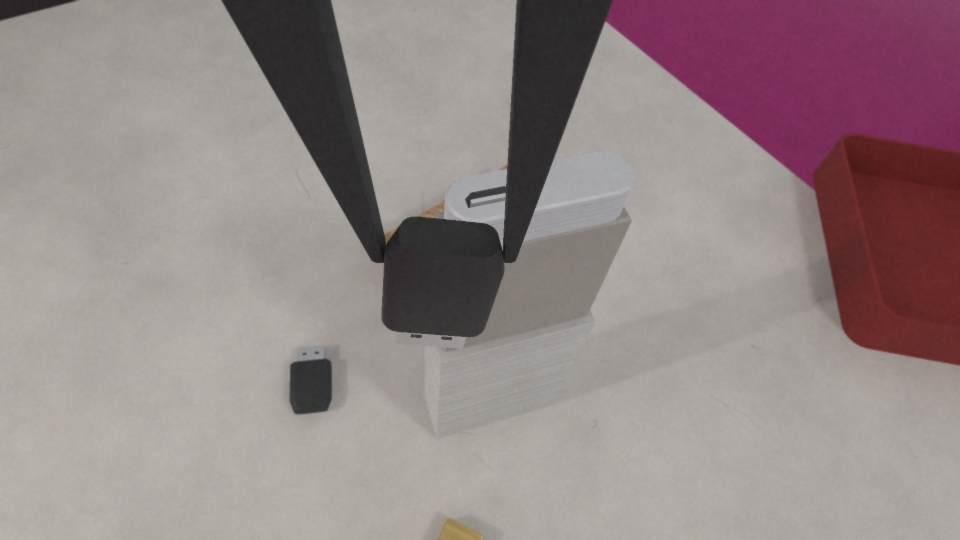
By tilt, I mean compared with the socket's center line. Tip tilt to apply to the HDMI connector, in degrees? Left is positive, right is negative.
-4.7°

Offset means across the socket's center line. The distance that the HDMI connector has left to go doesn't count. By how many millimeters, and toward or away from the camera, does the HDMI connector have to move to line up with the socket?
52 mm away from the camera.

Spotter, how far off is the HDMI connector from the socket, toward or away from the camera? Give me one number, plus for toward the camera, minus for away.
+52 mm

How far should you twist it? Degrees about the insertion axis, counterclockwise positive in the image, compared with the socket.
+17.7

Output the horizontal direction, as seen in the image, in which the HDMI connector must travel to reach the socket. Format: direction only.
right

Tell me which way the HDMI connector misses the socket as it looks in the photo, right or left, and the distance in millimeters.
Left, 11 millimeters

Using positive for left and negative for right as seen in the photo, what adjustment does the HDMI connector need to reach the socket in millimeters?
-11 mm

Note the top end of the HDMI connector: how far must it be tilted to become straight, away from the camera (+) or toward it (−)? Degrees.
-2.0°
